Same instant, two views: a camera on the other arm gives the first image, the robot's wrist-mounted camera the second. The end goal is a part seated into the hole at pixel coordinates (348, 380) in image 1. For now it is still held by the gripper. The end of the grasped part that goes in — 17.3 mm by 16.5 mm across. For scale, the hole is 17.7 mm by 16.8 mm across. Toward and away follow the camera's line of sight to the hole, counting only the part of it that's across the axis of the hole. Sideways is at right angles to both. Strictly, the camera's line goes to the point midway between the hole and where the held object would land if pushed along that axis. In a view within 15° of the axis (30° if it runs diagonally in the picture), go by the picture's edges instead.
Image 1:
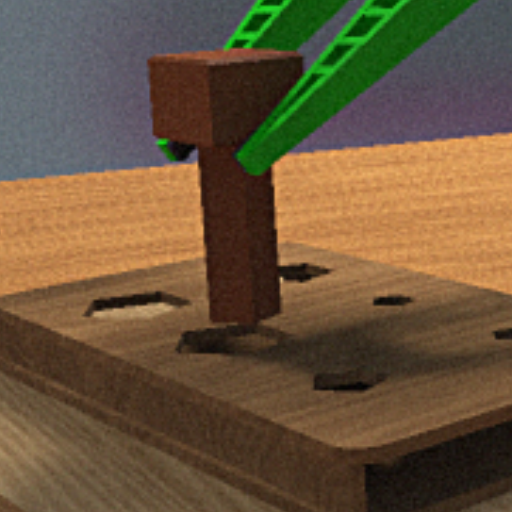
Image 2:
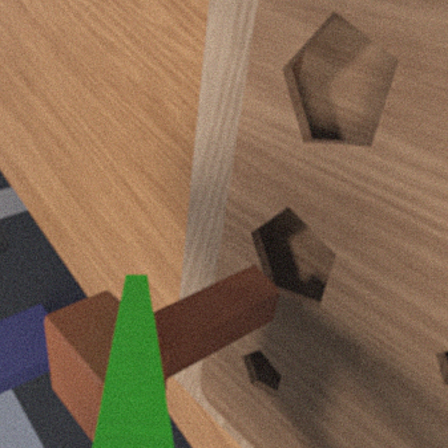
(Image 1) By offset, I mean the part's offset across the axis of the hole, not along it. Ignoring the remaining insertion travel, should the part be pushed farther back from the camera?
No.
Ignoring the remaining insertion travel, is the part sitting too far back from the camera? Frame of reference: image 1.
Yes.
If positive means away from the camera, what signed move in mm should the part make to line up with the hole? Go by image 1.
-30.7 mm
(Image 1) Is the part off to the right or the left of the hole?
It's off to the left.
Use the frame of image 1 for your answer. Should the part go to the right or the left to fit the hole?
It should go to the right.
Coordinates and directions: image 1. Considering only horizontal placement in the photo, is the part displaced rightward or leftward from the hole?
It's displaced leftward.
